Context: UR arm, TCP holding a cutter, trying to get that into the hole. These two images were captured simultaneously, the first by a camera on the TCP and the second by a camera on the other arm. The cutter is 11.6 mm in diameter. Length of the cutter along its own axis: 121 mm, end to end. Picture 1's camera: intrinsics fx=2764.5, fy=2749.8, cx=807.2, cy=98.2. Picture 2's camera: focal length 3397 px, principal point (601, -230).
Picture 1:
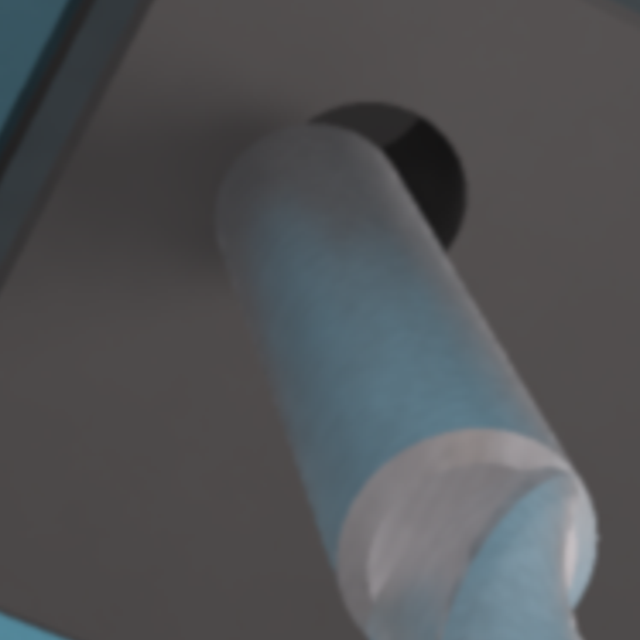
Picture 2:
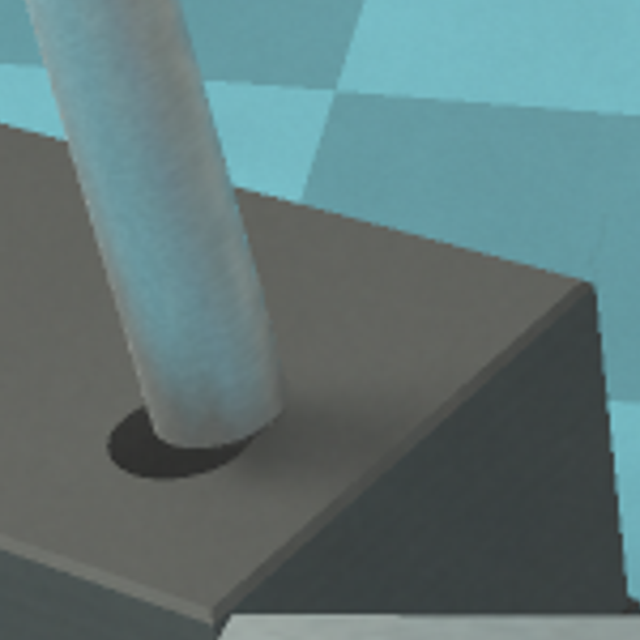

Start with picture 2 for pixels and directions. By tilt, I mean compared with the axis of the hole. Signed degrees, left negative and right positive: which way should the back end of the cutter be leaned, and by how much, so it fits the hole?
+6°
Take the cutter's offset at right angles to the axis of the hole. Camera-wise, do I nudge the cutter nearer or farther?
farther
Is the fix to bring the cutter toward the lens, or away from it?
Away from the lens, 1 mm.
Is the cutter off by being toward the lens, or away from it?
Toward the lens, 1 mm.
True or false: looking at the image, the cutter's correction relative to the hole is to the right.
False
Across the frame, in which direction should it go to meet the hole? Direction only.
left
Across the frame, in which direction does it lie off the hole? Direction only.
right
